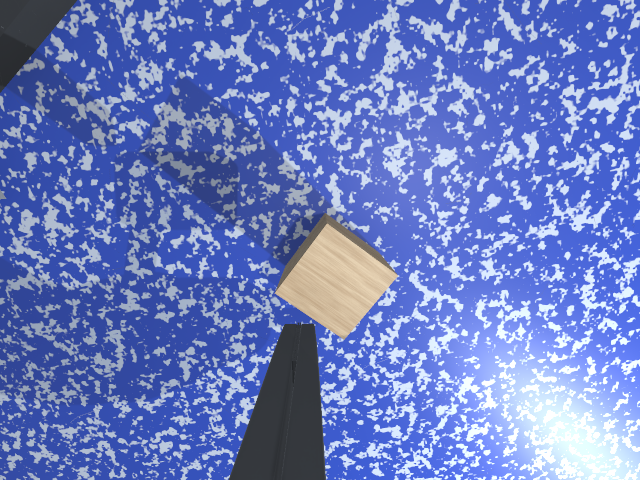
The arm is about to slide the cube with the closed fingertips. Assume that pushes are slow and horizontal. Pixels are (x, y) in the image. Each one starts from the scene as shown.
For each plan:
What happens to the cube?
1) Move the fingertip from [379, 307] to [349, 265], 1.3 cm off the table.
It slides, and turns counterclockwise by about 20° (seen from above).
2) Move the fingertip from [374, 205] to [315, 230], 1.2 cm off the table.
It slides, and turns counterclockwise by about 35° (seen from above).
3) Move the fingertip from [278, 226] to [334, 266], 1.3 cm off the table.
It slides along with almost no turn.
